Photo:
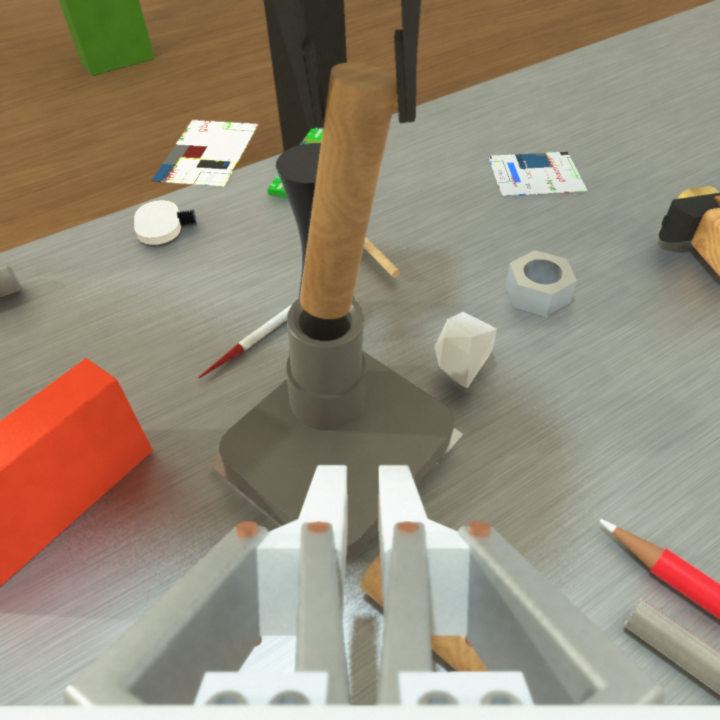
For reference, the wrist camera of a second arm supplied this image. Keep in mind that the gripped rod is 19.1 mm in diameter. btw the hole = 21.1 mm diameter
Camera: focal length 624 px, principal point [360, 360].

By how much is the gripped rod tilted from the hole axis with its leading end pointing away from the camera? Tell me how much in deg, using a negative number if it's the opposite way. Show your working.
Leading end at [325, 301]
50 mm back along its center line: [347, 180]
If it were straight, that would be at [323, 188]
The difference has a component of 10.7 px further from the camera
At about 1.97 px/mm, that's 10.7 / 1.97 = 5.4 mm
Its back end leans asin(5.4 / 50) = 6° that way, so its leading end points nearer to the camera
Final answer: -6
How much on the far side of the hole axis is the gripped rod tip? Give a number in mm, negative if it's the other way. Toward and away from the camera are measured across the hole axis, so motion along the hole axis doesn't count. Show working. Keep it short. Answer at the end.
Leading end at [325, 301], hole at [325, 317]
Gap along the axis ≈ 12.9 mm
Pushed straight in, it lands at [325, 325]
Its miss has a component of 8.0 px nearer to the camera
Scale that way ≈ 1.92 px/mm
Offset = 8.0 / 1.92 = 4.2 mm
Final answer: -4.2
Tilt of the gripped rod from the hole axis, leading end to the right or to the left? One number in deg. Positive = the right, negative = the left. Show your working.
Leading end at [325, 301]
50 mm back along its center line: [347, 180]
If it were straight, that would be at [323, 188]
The difference has a component of 23.8 px to the right
At about 3.23 px/mm, that's 23.8 / 3.23 = 7.4 mm
Its back end leans asin(7.4 / 50) = 9° that way, so its leading end points to the left
Final answer: -9
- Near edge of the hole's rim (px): [325, 337]
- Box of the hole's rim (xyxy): [298, 297, 352, 337]
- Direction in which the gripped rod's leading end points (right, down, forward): [-0.17, 0.70, 0.69]
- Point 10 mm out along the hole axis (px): [325, 299]
